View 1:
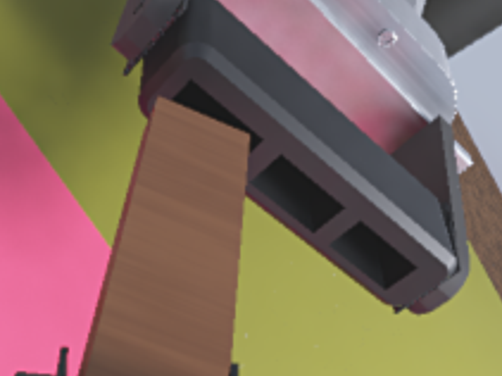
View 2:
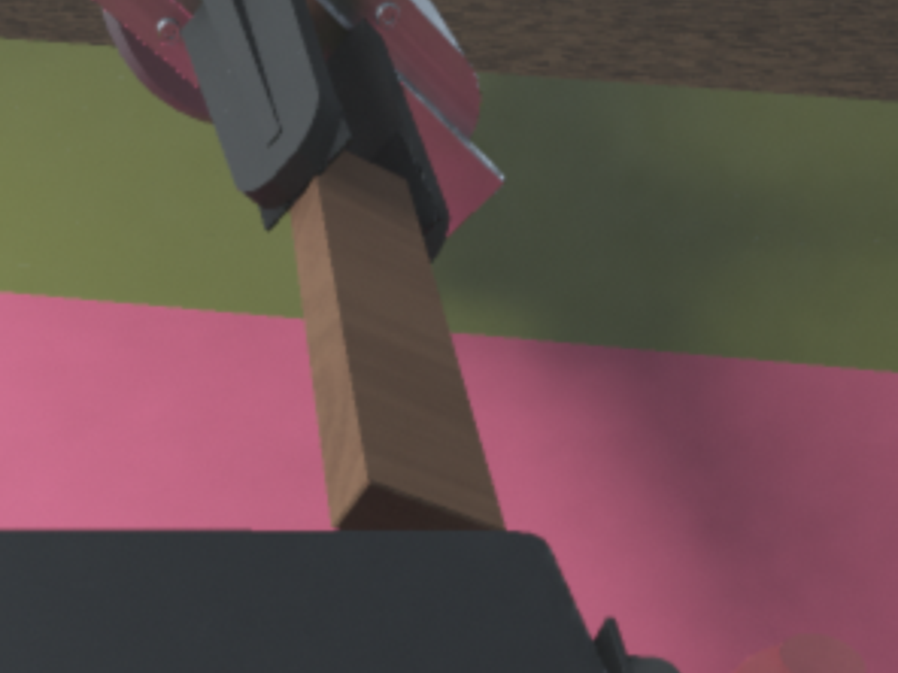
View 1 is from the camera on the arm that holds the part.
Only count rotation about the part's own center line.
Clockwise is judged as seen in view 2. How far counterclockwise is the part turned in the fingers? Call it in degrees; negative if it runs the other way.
16
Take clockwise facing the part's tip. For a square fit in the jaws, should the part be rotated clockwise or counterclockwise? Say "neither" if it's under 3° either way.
clockwise
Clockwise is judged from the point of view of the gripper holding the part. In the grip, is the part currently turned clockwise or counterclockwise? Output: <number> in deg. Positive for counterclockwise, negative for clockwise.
-16
